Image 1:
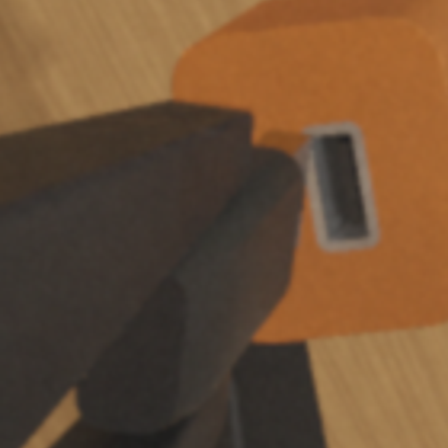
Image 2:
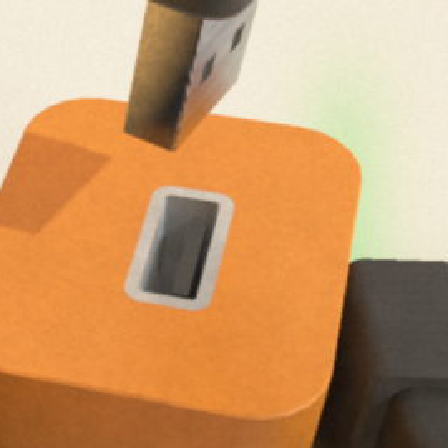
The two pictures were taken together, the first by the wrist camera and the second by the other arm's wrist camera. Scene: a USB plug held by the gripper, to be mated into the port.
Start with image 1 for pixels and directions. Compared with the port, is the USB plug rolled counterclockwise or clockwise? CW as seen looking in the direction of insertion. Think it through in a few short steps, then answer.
Across its tip, its midline runs from (261, 185) to (306, 190)
Matched to the port, that would run from (261, 190) to (306, 185)
So it's rolled about 16° clockwise
Answer: clockwise
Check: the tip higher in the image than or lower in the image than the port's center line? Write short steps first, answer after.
Tip at (284, 188), port at (339, 187)
Gap along the axis ≈ 10.6 mm
Pushed straight in, it lands at (317, 154)
Its miss has a component of 33.2 px up in the image
Scale that way ≈ 8.79 px/mm
Offset = 33.2 / 8.79 = 3.8 mm
Answer: higher
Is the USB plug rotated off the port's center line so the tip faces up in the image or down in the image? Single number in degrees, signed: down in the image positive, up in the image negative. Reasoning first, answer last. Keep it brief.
Tip at (284, 188)
30 mm back along its center line: (186, 291)
If it were straight, that would be at (158, 313)
The difference has a component of 21.5 px up in the image
At about 11.4 px/mm, that's 21.5 / 11.4 = 1.9 mm
Its rear end leans asin(1.9 / 30) = 4° that way, so its tip points down in the image
Answer: 4
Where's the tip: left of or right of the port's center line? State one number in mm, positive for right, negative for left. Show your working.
Tip at (284, 188), port at (339, 187)
Gap along the axis ≈ 10.6 mm
Pushed straight in, it lands at (317, 154)
Its miss has a component of 20.3 px left
Scale that way ≈ 9.12 px/mm
Offset = 20.3 / 9.12 = 2.2 mm
Answer: -2.2
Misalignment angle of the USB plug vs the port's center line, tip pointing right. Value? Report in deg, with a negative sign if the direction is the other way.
-5
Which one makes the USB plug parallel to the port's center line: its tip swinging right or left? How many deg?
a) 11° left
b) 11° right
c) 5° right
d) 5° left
c
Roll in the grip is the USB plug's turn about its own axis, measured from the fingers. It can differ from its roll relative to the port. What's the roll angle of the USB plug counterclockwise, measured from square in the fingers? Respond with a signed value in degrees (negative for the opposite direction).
0
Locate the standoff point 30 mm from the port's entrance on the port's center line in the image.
(236, 303)
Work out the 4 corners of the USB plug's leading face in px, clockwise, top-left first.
(268, 128), (313, 133), (299, 247), (254, 241)
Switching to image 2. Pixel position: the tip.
(180, 107)
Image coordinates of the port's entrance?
(180, 245)
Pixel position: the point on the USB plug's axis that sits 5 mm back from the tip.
(193, 51)
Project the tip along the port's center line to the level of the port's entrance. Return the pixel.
(168, 211)
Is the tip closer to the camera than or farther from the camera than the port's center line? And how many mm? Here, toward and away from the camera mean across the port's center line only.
farther, 4.2 mm
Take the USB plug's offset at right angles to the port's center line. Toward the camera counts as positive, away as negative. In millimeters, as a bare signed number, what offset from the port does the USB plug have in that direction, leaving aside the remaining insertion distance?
-4.2
